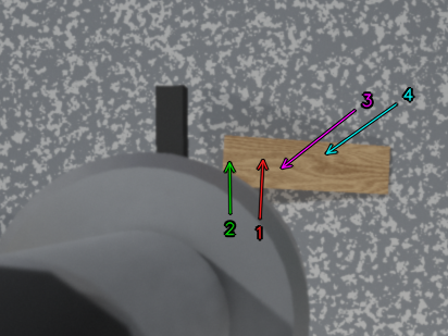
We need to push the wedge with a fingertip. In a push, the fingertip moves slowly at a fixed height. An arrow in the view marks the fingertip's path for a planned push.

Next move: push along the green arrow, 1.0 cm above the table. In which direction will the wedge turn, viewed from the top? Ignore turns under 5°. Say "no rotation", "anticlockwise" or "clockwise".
clockwise
